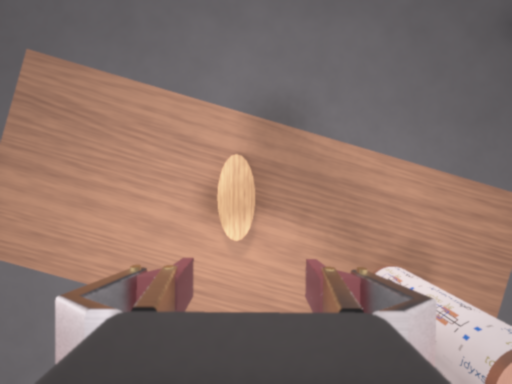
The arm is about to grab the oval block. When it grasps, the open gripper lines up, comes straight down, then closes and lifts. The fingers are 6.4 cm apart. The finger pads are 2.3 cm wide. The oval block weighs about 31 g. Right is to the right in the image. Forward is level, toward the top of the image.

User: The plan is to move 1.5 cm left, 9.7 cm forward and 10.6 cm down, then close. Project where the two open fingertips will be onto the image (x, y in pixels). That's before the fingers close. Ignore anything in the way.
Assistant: [204, 143] and [267, 144]

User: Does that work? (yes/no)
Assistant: no
